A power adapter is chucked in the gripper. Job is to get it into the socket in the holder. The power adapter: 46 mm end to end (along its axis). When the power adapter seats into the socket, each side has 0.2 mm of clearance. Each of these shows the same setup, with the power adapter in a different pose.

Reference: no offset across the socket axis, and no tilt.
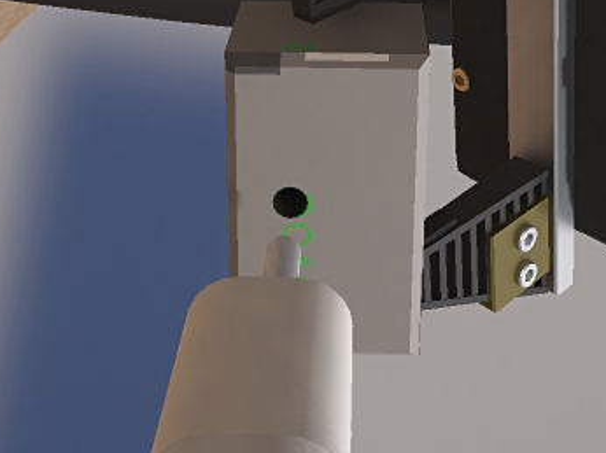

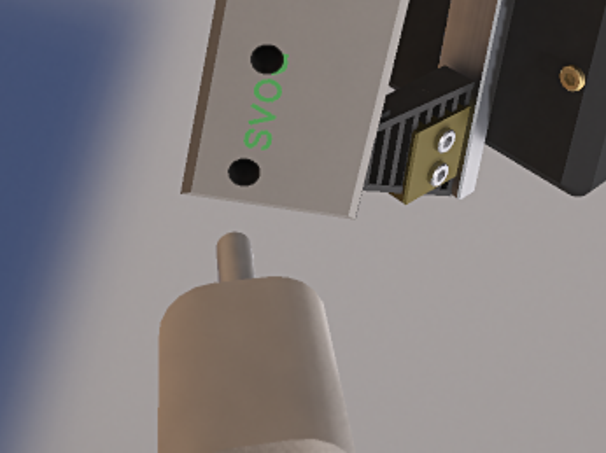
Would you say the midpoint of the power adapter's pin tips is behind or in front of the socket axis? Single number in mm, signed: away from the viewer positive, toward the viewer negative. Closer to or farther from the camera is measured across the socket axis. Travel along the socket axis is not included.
+13.4
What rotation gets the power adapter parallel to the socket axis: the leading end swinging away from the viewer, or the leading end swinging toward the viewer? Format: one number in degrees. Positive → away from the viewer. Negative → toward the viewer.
-1
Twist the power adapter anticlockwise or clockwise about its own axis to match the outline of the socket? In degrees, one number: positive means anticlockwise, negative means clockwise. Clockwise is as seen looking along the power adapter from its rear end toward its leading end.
-12
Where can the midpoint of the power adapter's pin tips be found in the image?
[236, 308]

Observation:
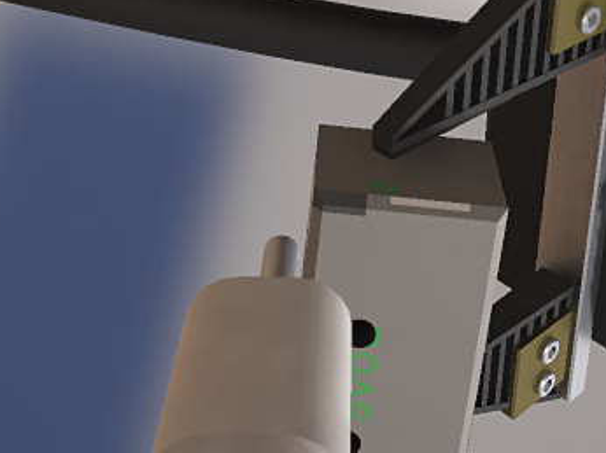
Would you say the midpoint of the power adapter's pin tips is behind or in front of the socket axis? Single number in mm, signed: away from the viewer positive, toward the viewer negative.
-20.8
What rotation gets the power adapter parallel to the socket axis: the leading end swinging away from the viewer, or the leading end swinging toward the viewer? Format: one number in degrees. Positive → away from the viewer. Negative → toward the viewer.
0
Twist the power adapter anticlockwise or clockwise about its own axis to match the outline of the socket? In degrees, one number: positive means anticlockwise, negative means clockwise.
-6
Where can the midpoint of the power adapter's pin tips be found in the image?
[282, 313]

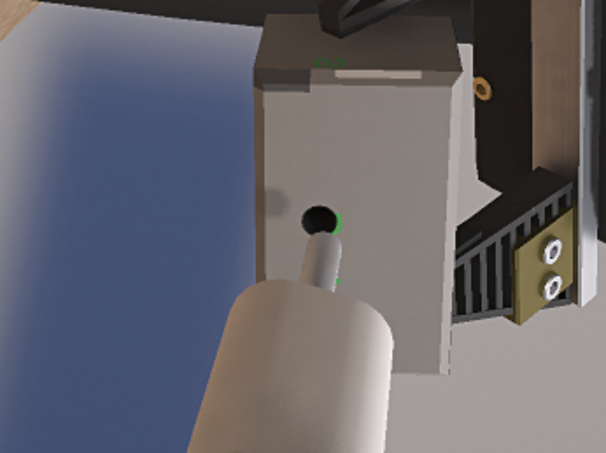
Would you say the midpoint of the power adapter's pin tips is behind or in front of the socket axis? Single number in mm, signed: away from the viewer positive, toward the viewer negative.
-2.5
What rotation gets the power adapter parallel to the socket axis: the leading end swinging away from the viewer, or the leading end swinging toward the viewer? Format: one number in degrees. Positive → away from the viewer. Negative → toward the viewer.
+3
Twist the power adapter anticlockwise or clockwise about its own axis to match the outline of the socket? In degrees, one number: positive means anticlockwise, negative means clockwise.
+15
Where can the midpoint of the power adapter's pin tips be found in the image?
[305, 303]
